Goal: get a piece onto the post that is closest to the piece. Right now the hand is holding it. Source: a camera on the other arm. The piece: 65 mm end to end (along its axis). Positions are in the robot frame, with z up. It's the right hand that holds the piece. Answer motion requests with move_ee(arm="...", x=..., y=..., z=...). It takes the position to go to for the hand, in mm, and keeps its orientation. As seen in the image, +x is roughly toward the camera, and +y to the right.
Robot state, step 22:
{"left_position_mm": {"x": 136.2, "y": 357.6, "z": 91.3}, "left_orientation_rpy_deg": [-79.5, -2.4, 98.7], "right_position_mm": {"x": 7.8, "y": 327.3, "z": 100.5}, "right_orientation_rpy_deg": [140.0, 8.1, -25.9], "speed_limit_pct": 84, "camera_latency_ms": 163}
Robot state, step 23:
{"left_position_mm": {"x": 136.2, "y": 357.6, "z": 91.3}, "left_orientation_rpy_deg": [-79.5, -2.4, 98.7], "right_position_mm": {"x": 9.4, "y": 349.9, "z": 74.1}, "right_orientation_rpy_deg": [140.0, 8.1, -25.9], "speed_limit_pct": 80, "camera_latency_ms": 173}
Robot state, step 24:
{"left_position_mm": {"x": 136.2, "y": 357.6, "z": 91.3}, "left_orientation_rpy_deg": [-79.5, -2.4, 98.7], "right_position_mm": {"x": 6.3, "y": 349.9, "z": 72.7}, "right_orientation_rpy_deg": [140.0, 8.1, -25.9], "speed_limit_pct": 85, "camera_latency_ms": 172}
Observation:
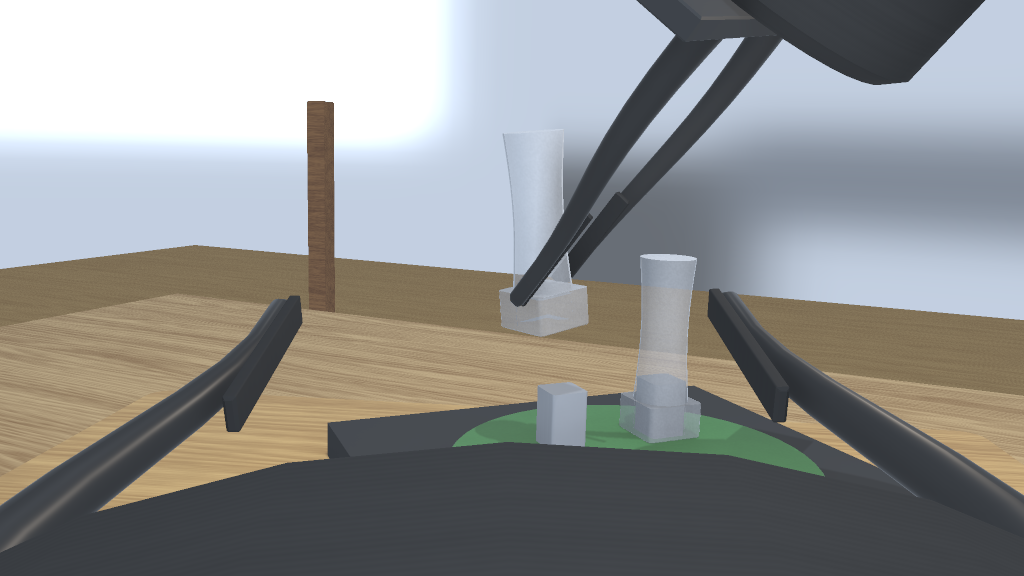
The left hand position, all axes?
{"x": 136.2, "y": 357.6, "z": 91.3}
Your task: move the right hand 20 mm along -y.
move_ee(arm="right", x=6.3, y=329.9, z=72.7)
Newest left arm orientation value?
[-79.5, -2.4, 98.7]
